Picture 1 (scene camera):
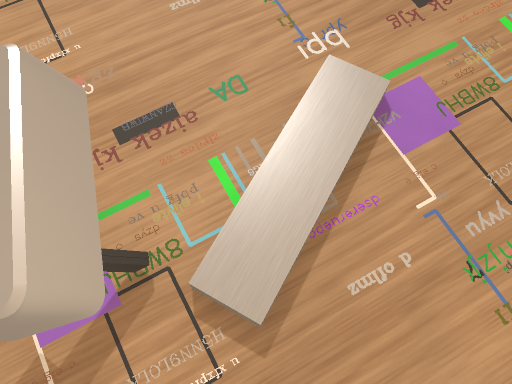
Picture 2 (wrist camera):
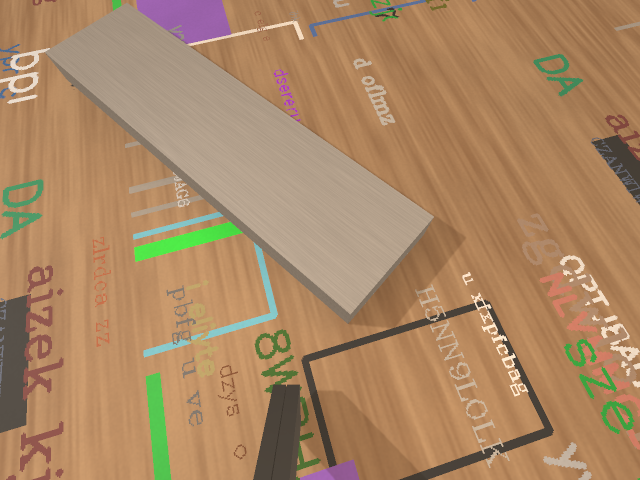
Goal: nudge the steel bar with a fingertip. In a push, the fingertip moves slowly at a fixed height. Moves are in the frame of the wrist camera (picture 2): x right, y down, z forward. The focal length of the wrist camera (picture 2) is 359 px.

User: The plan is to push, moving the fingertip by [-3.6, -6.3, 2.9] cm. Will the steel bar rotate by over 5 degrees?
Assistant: No.

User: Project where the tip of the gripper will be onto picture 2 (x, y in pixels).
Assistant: [187, 169]
